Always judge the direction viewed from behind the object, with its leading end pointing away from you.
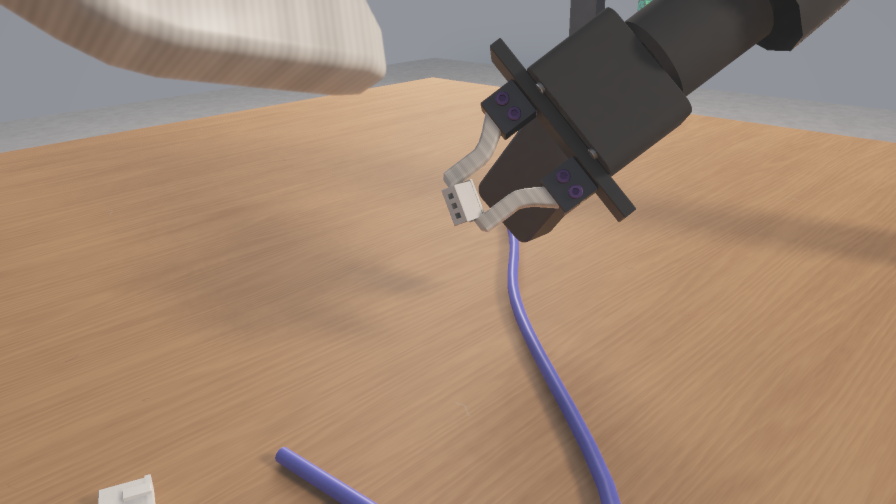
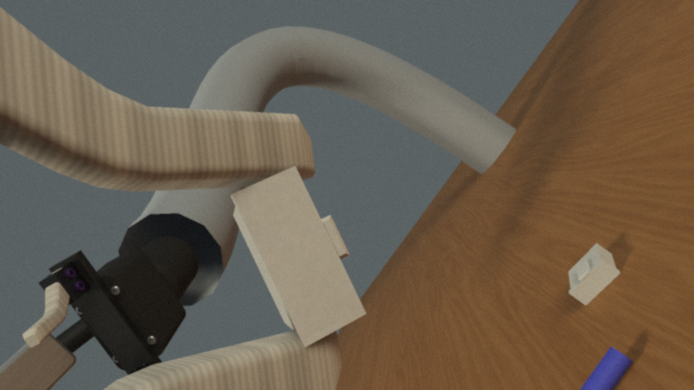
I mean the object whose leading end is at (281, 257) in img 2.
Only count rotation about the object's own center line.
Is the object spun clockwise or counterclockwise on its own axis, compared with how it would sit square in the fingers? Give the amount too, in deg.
counterclockwise, 18°
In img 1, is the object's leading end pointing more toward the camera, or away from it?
toward
